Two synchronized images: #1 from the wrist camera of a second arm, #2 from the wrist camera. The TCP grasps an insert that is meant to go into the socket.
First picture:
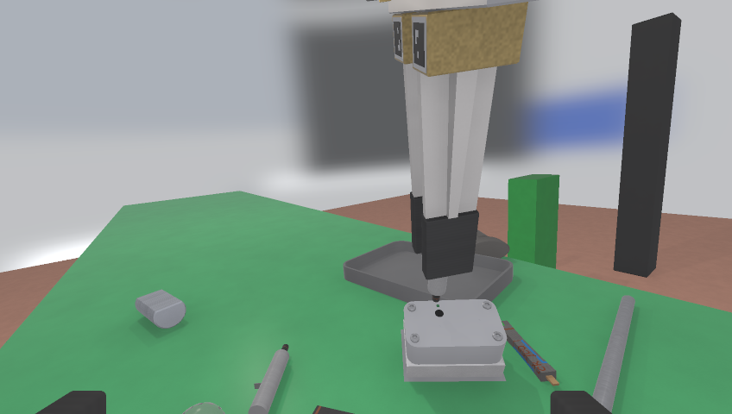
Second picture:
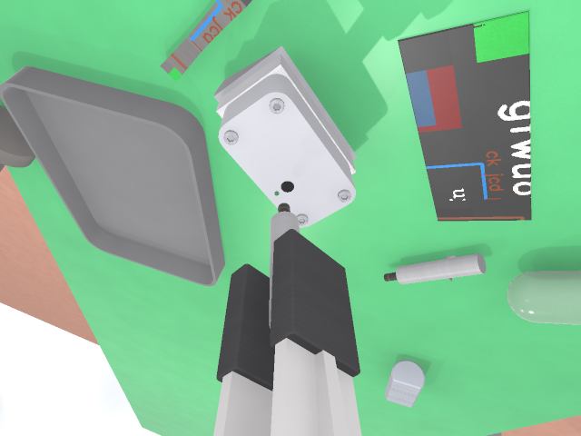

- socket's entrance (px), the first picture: [439, 313]
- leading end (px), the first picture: [435, 299]
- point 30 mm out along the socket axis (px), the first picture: [441, 282]
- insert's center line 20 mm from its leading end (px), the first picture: [437, 278]
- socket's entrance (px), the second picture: [287, 186]
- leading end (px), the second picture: [284, 207]
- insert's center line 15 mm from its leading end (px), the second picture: [284, 229]
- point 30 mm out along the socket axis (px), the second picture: [288, 231]
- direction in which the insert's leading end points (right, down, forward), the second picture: [-0.03, -0.58, 0.82]
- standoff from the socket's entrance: 10 mm
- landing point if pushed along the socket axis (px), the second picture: [283, 193]
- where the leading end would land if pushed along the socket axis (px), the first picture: [435, 309]

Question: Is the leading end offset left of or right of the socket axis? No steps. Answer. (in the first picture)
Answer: left

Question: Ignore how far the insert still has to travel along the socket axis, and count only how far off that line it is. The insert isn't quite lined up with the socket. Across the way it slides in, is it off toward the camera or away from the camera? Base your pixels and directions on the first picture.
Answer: away

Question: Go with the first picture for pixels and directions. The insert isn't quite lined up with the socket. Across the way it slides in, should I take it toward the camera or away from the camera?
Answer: toward

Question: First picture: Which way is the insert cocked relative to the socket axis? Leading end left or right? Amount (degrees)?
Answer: left, 1°

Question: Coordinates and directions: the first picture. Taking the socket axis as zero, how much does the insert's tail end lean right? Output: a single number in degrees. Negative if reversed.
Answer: 1
